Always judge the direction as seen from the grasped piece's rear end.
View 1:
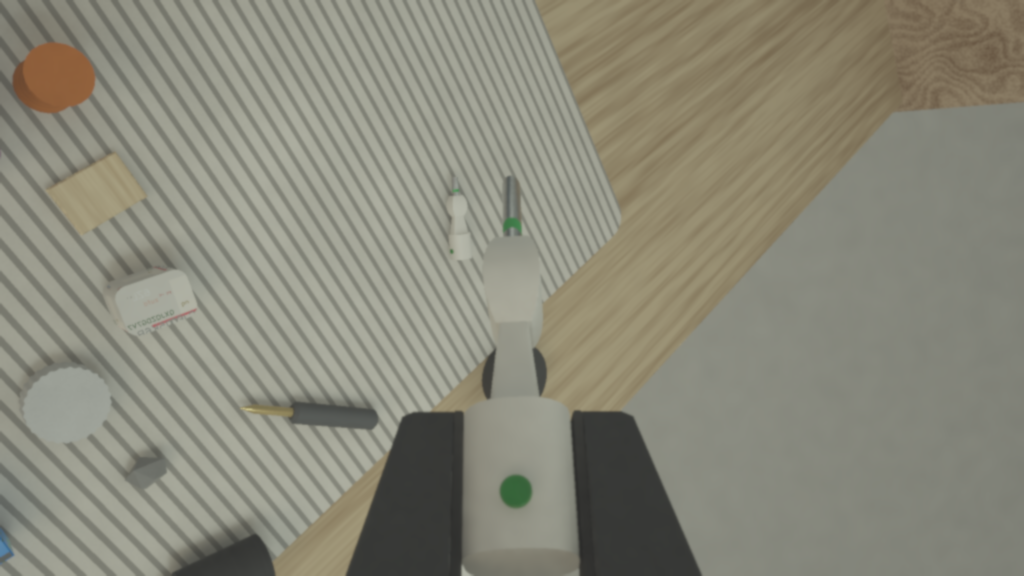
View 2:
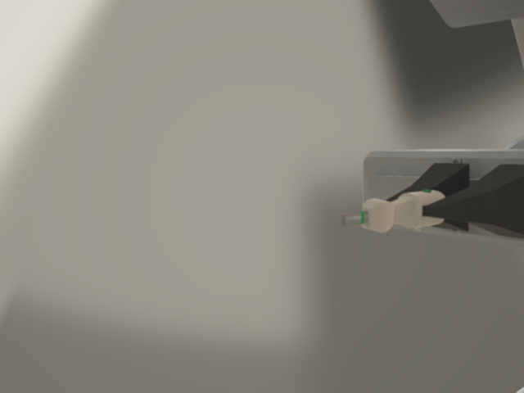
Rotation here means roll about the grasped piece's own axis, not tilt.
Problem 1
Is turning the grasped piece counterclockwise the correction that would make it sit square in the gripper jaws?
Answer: No
